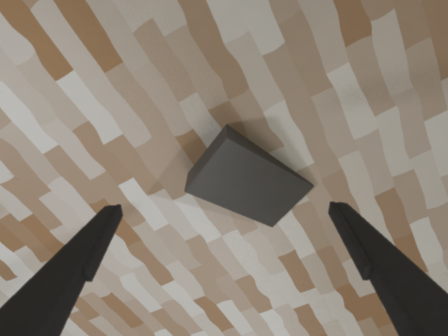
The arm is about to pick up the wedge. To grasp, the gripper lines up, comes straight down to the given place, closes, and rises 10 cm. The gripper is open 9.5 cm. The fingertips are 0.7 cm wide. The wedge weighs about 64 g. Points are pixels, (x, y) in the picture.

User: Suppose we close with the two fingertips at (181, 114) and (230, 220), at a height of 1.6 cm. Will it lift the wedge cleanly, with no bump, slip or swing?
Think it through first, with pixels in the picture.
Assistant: Way in: clear.
The fingers overlap it by 1.1 cm from their tips.
They meet a corner or a slope.
That's too steep for friction to hold.
Answer: No
